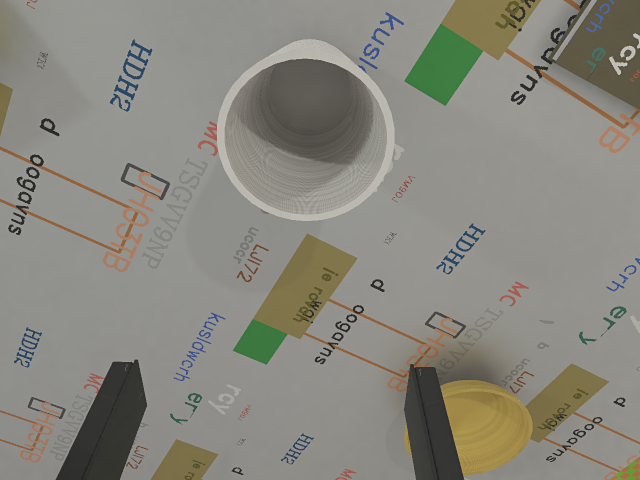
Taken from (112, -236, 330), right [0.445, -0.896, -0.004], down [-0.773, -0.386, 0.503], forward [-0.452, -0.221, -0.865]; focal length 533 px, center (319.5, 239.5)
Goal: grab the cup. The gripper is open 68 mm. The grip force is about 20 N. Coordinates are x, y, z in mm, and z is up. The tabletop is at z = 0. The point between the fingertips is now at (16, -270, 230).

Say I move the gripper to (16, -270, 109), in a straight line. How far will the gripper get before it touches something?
All the way
